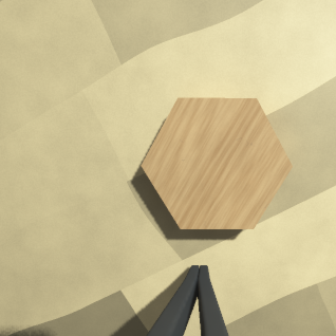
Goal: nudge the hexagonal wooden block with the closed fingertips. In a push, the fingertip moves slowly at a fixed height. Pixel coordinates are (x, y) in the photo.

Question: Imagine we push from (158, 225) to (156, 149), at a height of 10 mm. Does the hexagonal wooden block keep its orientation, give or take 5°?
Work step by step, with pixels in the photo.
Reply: In the photo, it goes mostly up.
The center of mass is at (217, 164).
The push's line passes left of the center of mass.
Pushing up, left of the center of mass, turns it clockwise.
Answer: No.
